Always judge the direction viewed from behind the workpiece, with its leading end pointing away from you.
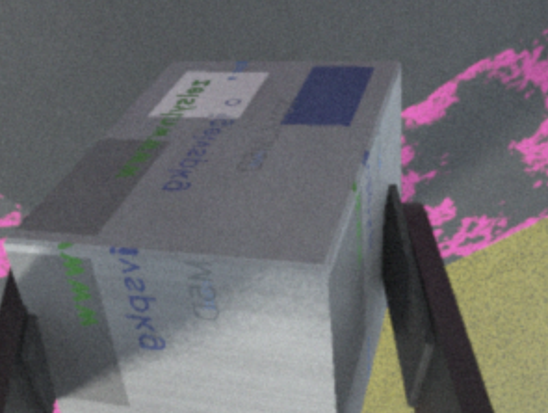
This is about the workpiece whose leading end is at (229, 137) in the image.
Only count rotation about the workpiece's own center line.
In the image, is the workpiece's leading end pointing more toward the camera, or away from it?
toward
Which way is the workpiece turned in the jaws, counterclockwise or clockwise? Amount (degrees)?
19 deg counterclockwise
